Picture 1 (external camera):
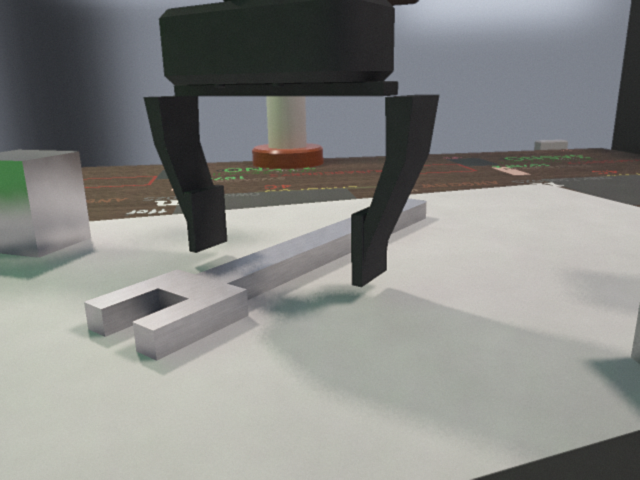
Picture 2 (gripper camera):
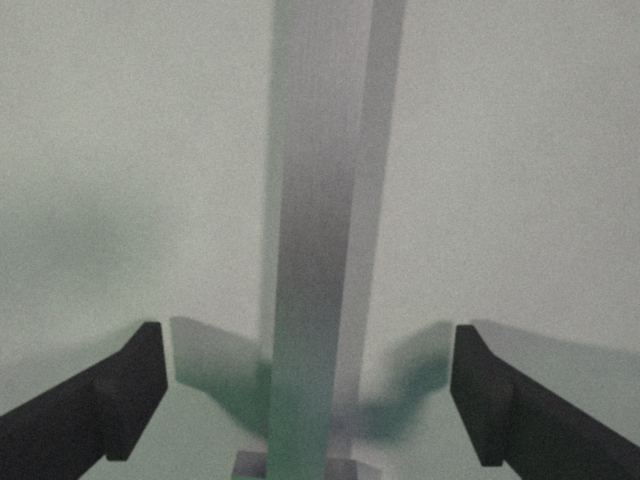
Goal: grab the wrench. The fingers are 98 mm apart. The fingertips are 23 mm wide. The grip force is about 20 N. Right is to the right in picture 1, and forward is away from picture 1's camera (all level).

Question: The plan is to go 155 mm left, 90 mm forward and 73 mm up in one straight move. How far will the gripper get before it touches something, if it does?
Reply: About 103 mm
